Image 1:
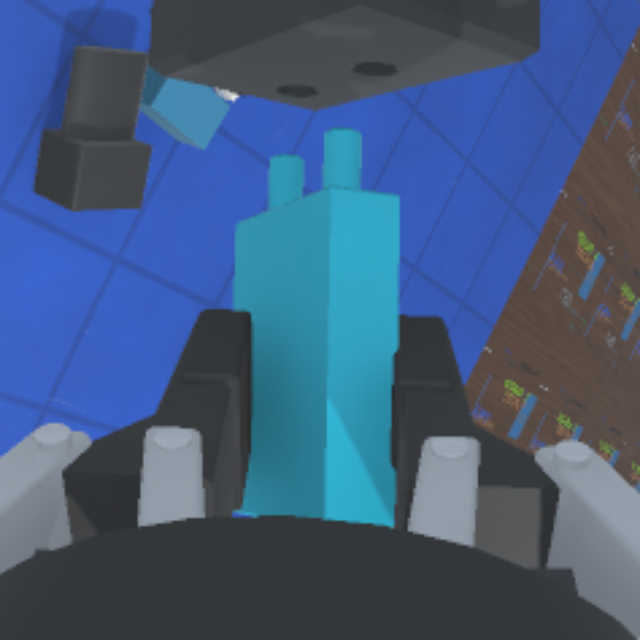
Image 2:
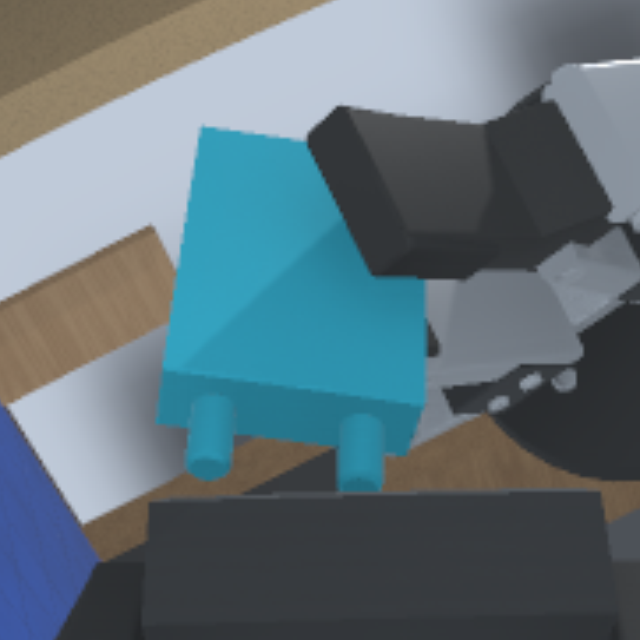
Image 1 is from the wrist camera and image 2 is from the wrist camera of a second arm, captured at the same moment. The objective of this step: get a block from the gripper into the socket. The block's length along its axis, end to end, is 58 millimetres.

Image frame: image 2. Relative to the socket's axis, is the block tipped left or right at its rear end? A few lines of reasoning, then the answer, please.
Tip at (284, 479)
50 mm back along its center line: (304, 204)
If it were straight, that would be at (286, 201)
The difference has a component of 17.6 px right
At about 6.99 px/mm, that's 17.6 / 6.99 = 2.5 mm
Its rear end leans asin(2.5 / 50) = 3° that way, so its tip points left
Final answer: right
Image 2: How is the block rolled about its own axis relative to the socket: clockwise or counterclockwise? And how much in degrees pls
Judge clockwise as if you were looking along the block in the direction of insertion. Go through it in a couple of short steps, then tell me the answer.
Across its tip, its midline runs from (185, 466) to (381, 491)
Matched to the socket, that would run from (185, 478) to (383, 480)
So it's rolled about 11° counterclockwise
Final answer: 11° counterclockwise
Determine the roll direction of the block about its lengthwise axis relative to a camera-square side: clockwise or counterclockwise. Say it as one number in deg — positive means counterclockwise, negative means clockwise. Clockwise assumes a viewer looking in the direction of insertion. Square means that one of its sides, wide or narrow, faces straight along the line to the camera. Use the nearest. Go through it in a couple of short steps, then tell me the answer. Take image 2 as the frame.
Across its tip, its midline runs from (185, 466) to (381, 491)
Square to the camera, that would run from (184, 473) to (383, 485)
So it's rolled about 6° counterclockwise
Final answer: 6
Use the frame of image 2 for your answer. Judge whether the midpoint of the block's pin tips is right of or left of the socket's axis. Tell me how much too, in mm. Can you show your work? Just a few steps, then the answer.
Tip at (284, 479), socket at (324, 543)
Gap along the axis ≈ 9.5 mm
Pushed straight in, it lands at (283, 543)
Its miss has a component of 41.0 px left
Scale that way ≈ 8.51 px/mm
Offset = 41.0 / 8.51 = 4.8 mm
Final answer: 4.8 mm left
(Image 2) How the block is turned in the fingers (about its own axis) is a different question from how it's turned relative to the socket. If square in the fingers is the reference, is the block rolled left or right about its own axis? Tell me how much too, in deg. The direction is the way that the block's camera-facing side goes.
29° left
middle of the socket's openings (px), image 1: (334, 80)
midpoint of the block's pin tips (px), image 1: (313, 144)
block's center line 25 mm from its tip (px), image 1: (310, 303)
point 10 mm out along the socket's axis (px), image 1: (331, 143)
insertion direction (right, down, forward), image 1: [0.04, -1.00, -0.01]
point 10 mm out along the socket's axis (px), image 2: (323, 475)
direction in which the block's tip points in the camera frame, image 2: [0.00, 0.86, -0.50]
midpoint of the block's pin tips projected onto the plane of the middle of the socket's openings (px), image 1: (316, 86)
